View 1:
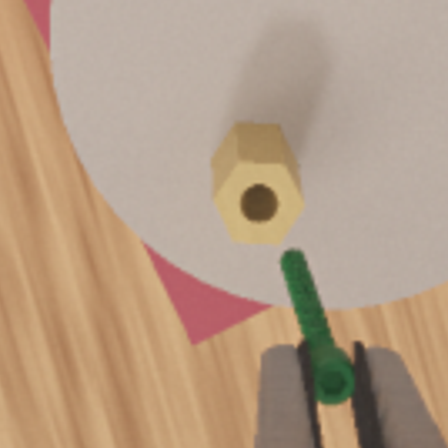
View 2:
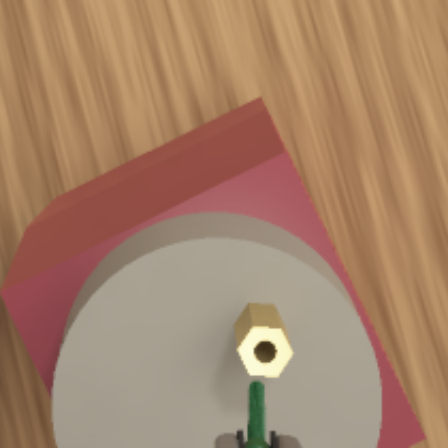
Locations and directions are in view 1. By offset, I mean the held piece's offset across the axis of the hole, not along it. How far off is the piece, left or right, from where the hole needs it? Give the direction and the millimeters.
3 mm right
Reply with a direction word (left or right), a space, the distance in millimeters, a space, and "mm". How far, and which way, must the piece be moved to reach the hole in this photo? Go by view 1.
left 3 mm
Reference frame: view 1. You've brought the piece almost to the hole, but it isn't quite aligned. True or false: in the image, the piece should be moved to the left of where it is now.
True
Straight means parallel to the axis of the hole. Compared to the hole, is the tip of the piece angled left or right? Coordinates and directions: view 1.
Left.
